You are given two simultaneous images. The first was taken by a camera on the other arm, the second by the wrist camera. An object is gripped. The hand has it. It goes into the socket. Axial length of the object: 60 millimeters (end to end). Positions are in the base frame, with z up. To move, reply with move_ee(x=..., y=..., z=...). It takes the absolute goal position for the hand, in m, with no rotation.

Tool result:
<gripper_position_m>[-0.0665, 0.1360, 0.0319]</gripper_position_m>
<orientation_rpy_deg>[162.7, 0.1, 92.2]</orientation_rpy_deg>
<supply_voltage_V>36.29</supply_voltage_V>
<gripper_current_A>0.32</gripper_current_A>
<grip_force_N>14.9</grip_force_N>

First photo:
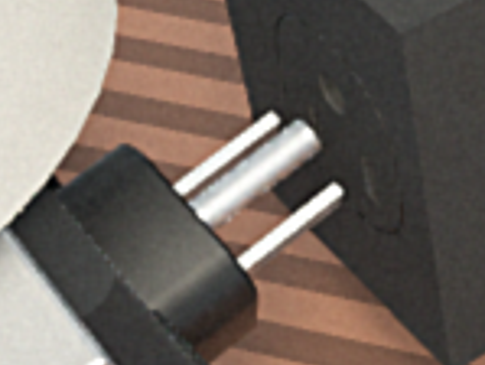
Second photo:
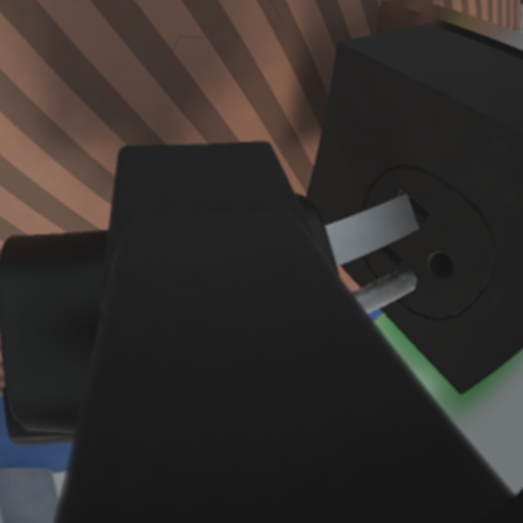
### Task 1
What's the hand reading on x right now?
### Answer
-0.0665 m

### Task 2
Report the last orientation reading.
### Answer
[162.7, 0.1, 92.2]
